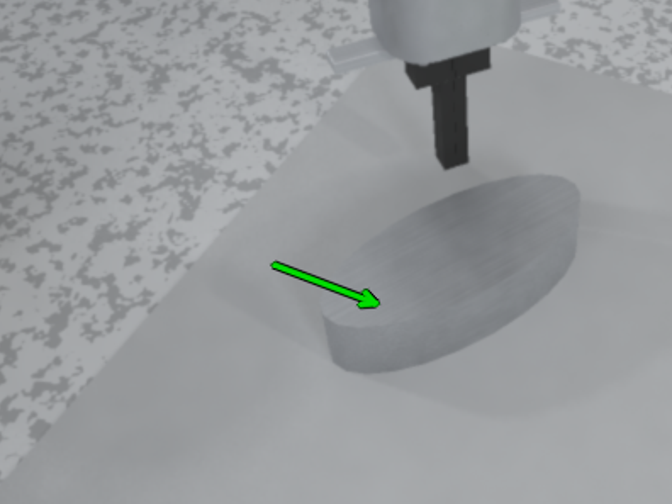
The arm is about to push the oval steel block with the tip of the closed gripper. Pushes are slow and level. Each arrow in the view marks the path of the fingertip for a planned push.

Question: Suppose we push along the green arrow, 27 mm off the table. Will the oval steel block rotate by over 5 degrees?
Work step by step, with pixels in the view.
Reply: The push goes from (274, 265) to (375, 303).
In the view, it goes mostly right.
The center of mass is at (457, 270). Projected to the push's height, it's at (456, 252).
The push's line passes below the center of mass.
Pushing right, below the center of mass, turns it counterclockwise.
Answer: Yes.
